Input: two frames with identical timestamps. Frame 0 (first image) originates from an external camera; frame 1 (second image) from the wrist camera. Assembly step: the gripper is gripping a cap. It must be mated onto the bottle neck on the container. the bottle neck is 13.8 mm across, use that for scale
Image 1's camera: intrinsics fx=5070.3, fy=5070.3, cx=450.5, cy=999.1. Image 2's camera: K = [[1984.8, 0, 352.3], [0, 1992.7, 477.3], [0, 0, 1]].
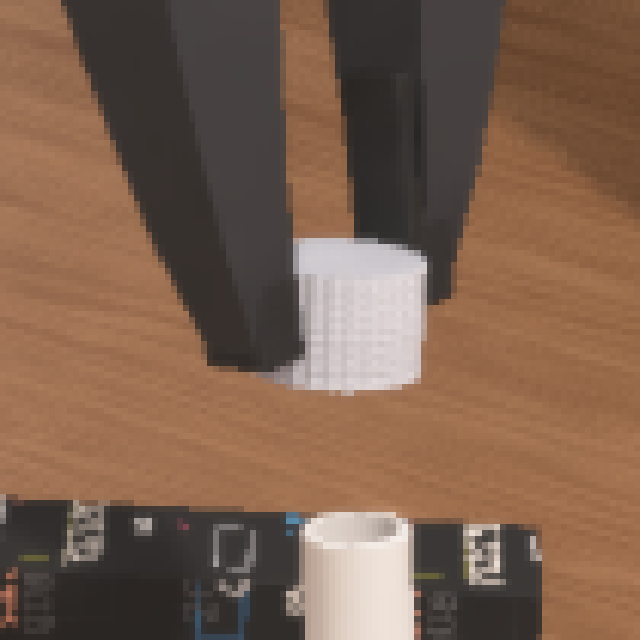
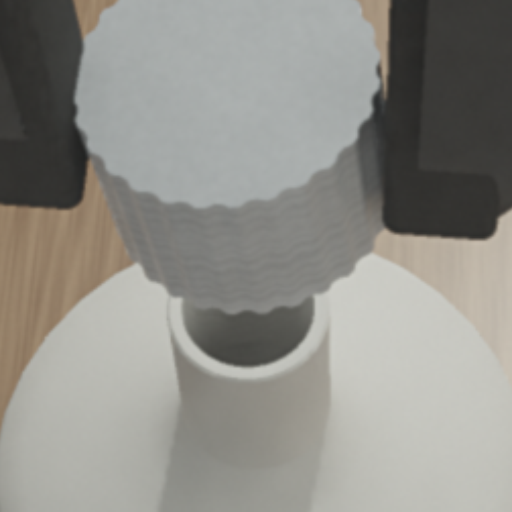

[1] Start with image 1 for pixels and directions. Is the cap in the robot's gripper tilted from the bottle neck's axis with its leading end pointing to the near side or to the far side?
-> near side
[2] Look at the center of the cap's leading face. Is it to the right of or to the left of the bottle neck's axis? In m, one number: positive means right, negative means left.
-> -0.002
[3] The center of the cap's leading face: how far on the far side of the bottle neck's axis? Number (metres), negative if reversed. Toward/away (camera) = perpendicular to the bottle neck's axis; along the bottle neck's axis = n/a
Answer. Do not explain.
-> 0.000
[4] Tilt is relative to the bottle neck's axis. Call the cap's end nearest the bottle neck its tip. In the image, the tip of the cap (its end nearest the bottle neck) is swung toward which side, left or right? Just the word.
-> left
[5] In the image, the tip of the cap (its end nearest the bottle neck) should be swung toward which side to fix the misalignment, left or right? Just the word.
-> right
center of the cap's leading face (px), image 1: [335, 370]
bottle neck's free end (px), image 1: [355, 528]
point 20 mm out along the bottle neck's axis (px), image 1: [350, 375]
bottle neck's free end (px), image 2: [248, 307]
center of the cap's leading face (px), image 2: [253, 189]
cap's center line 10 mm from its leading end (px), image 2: [234, 110]
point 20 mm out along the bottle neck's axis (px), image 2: [236, 180]
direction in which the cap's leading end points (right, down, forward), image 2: [0.09, 0.42, 0.90]
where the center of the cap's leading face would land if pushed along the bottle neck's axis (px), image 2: [263, 321]
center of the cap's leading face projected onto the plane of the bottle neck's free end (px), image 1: [341, 530]
